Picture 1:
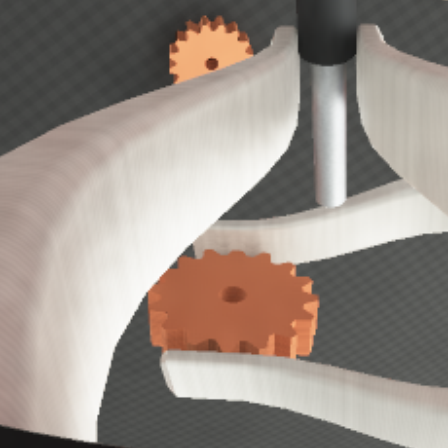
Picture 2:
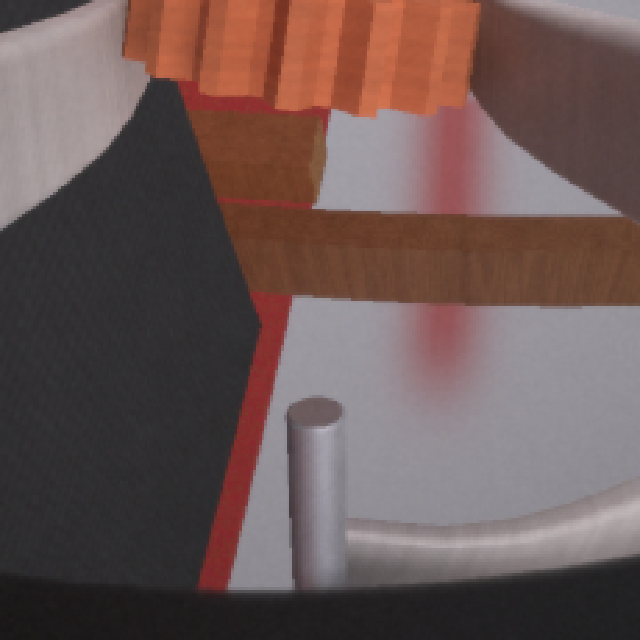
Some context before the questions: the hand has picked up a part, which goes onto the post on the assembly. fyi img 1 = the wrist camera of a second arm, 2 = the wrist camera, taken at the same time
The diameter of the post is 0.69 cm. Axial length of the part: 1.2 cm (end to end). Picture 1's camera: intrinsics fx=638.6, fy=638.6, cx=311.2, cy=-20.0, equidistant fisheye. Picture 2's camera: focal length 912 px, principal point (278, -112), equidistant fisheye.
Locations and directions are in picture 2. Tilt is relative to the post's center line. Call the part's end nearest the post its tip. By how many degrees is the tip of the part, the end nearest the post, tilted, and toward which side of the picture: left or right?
10° to the left
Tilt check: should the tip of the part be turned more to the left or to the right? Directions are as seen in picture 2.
right
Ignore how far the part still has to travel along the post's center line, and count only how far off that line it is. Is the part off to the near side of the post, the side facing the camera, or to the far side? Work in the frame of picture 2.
far
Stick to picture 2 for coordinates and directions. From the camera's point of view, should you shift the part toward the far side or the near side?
The near side
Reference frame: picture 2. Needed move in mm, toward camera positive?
25.6 mm
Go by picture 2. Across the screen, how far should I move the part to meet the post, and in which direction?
1.2 mm to the right
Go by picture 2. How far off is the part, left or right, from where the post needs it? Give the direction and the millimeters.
1.2 mm left
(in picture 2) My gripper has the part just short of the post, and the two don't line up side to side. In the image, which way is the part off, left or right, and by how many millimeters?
Left, 1.2 mm
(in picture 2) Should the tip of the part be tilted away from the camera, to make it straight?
Yes
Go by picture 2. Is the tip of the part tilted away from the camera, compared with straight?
No
